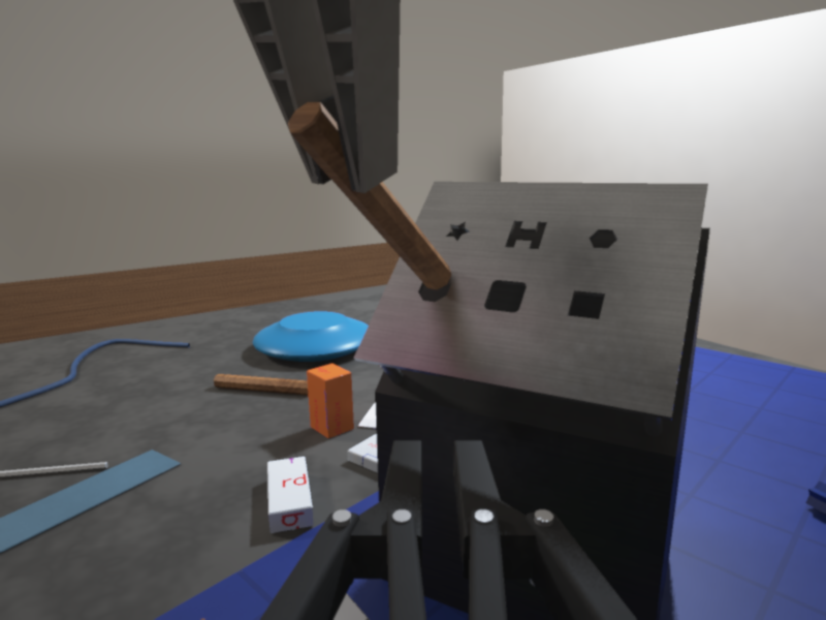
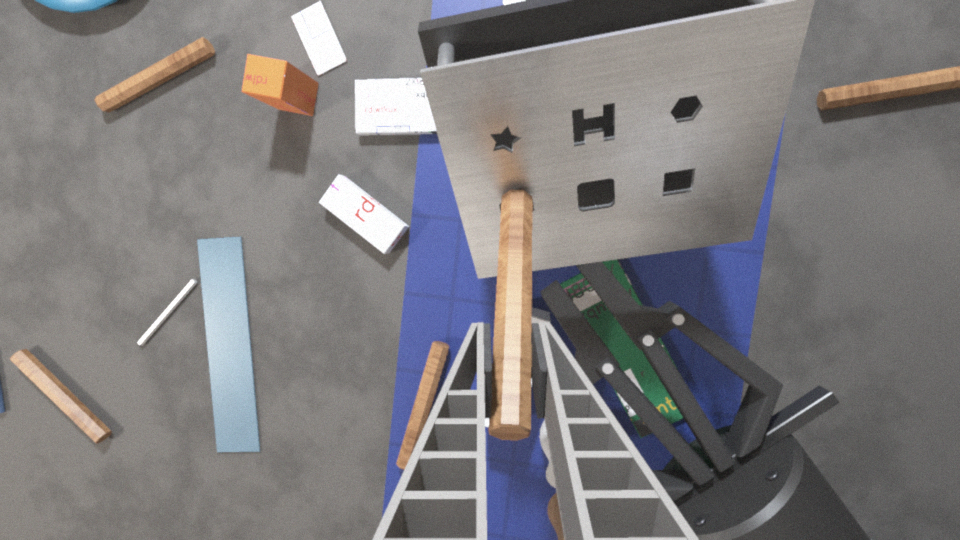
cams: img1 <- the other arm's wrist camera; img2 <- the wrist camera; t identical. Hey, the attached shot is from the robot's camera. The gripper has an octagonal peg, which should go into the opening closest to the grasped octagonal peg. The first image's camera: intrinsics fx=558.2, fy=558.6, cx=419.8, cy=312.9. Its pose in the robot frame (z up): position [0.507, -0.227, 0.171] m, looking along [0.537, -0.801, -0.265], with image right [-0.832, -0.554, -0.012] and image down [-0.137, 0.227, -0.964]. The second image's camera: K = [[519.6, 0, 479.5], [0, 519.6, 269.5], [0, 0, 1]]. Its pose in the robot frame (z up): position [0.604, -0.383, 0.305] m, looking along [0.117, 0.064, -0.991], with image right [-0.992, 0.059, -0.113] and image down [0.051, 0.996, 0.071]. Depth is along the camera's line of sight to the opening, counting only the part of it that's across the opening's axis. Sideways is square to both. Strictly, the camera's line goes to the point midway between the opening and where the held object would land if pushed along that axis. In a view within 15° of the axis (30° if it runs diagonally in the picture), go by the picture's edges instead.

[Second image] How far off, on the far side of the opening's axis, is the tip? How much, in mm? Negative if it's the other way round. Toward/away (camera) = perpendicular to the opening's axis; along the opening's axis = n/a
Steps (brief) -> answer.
The second image: tip at [516, 199], opening at [516, 207]
The first image: tip at [438, 277], opening at [434, 288]
Let g be the gap along the axis, d the offset away from the second image's camera, and s the offset to the right in the second image
s ≈ 0.3 mm
In the second image it looks -2.7 mm out along the axis: 0.64 g + 0.77 d = -2.7
In the first image it looks 2.6 mm out along the axis: 0.66 g - 0.53 d - 0.54 s = 2.6
Solving: g = 0.8 mm, d = -4.2 mm
Answer: -4.2
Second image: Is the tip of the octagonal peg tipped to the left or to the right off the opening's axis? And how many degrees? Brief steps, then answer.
Tip at [516, 199]
50 mm back along its center line: [512, 329]
If it were straight, that would be at [529, 317]
The difference has a component of 18.0 px to the left
At about 3.68 px/mm, that's 18.0 / 3.68 = 4.9 mm
Its rear end leans asin(4.9 / 50) = 6° that way, so its tip points to the right
Answer: Right, 6 deg
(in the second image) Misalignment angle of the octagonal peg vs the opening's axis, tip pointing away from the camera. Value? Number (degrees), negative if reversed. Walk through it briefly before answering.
If it were straight, the octagonal peg would be seen about 39° from end-on
It's seen about 45° from end-on
Its rear end leans 45 - 39 = 6° further from the camera, so its tip points nearer to the camera
Answer: -6
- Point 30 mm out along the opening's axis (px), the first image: [404, 233]
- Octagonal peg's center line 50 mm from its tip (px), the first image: [365, 189]
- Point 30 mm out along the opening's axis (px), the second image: [523, 271]
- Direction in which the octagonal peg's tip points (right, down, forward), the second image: [0.07, -0.80, 0.60]
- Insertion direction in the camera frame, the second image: [-0.02, -0.72, 0.69]
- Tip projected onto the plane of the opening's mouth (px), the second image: [516, 198]
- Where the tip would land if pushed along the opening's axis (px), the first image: [439, 279]
